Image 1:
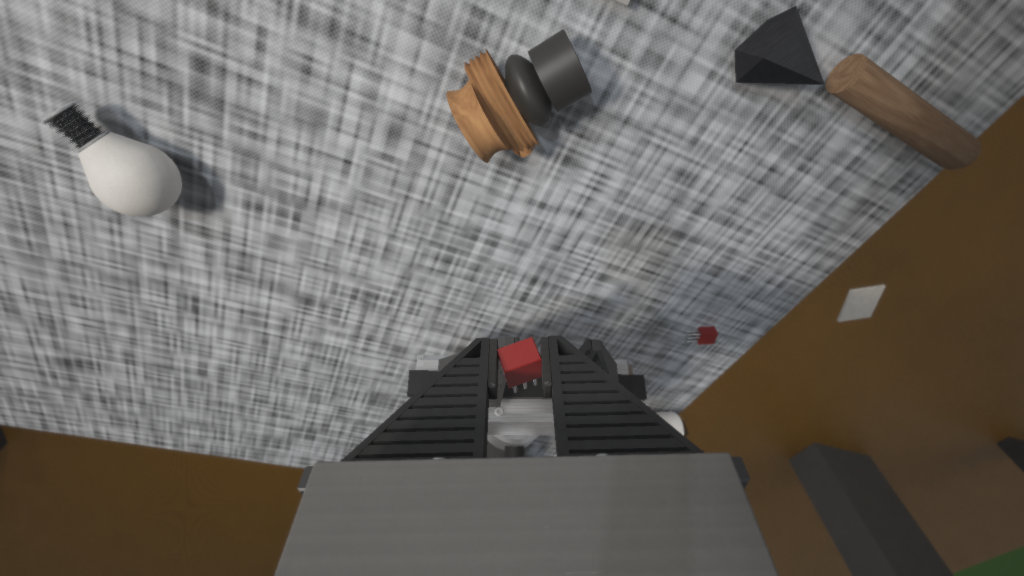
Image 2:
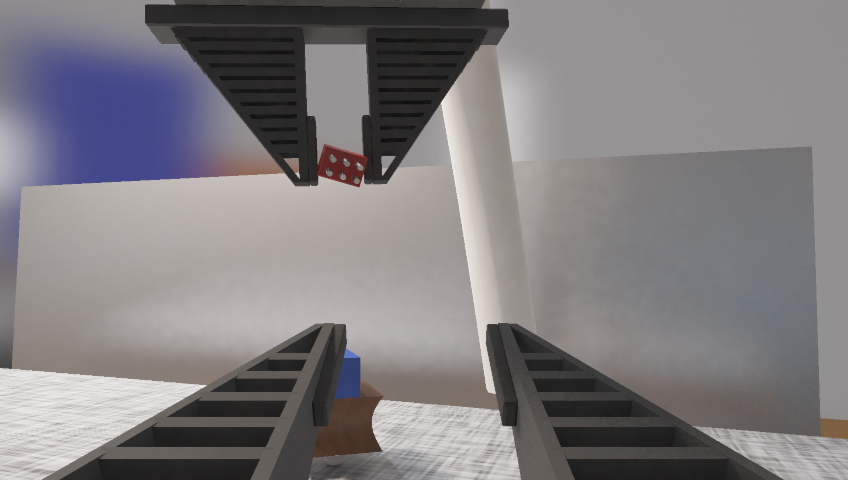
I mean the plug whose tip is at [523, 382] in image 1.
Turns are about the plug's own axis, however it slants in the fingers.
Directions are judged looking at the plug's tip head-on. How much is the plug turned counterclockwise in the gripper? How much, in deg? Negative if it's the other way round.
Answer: -18.2

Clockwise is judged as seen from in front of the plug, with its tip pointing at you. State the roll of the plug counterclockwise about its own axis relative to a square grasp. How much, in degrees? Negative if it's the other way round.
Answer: -18.2

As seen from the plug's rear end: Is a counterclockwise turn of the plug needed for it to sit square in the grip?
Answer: No
